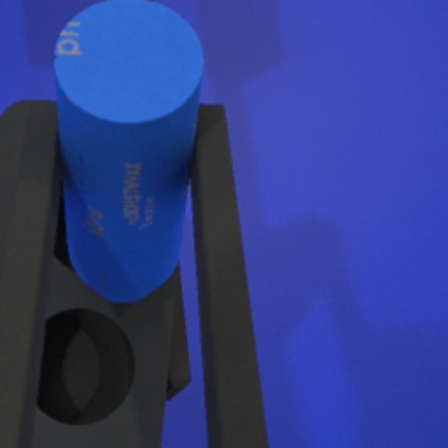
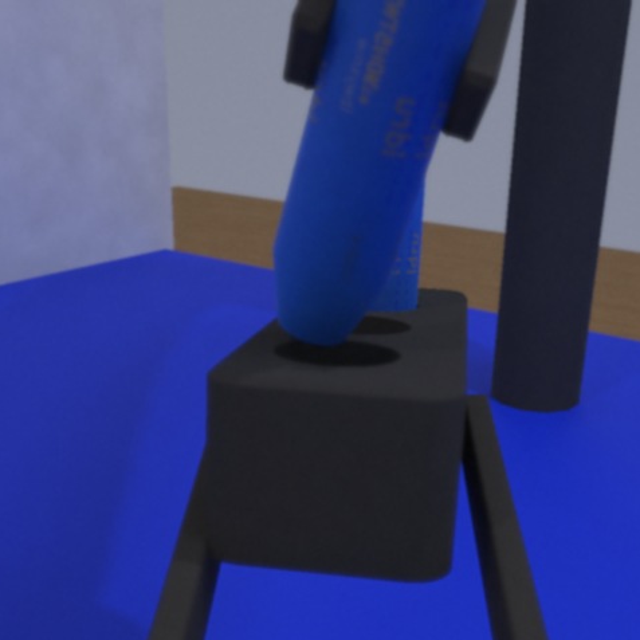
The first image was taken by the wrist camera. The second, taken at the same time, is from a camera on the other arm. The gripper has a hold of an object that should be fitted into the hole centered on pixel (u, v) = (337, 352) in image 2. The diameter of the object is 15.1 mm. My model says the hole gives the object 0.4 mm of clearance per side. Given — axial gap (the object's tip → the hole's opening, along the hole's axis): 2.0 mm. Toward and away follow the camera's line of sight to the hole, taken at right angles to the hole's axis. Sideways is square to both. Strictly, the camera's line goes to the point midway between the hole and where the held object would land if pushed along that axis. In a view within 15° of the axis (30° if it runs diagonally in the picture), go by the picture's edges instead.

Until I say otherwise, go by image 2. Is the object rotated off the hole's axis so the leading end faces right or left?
left
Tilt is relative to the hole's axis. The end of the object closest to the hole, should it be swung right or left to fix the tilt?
It should be swung right.
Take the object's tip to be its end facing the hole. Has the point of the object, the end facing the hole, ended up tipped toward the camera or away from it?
Away from it
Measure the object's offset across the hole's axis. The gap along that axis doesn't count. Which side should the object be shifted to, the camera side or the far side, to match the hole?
The camera side, 7.2 mm.
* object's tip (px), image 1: (123, 270)
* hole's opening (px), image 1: (96, 221)
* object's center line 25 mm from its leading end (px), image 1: (125, 189)
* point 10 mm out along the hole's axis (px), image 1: (114, 211)
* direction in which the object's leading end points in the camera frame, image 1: [-0.03, 0.53, 0.85]
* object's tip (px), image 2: (312, 324)
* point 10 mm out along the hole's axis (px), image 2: (341, 271)
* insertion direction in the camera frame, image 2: [-0.05, 0.97, 0.25]
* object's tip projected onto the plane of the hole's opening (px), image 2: (312, 339)
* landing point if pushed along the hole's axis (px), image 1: (120, 272)
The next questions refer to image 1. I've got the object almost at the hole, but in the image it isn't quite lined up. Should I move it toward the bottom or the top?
top
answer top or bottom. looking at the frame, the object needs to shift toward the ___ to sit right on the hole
top
